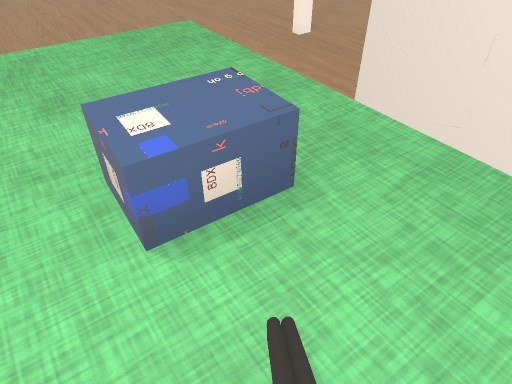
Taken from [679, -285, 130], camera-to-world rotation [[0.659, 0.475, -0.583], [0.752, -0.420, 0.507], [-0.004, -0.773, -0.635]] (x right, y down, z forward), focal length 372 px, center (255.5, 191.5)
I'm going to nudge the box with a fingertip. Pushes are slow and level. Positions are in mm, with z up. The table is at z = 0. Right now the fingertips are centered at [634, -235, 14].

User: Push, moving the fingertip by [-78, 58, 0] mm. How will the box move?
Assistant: It slides, and turns counterclockwise by about 15° (seen from above).

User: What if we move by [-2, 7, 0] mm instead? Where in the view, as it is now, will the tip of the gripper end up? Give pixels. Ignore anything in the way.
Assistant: [291, 315]

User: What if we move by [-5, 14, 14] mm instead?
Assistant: [302, 274]
